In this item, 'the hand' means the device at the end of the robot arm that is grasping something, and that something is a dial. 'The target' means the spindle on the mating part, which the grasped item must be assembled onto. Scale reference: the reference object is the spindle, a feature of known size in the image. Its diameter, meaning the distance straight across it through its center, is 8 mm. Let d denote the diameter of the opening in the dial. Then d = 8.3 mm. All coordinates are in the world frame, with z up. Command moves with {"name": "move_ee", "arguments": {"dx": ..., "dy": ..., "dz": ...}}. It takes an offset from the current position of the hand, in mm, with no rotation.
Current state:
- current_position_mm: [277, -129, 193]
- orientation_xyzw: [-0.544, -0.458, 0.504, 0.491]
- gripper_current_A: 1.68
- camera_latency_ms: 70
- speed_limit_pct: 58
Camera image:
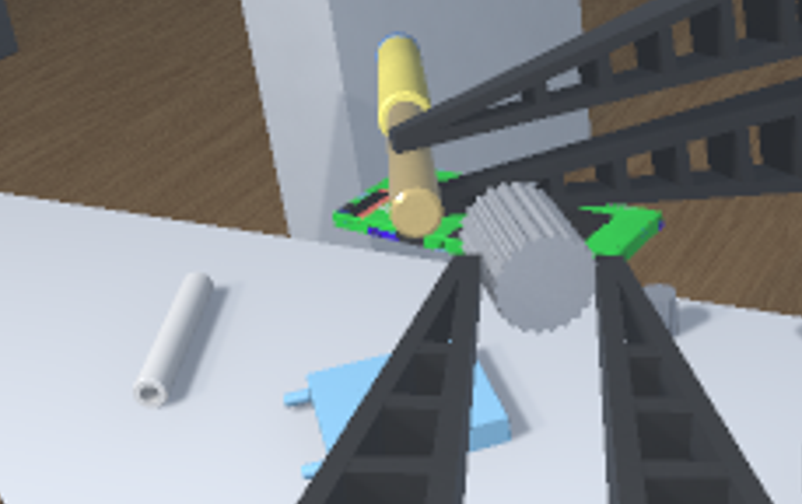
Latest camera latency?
70 ms
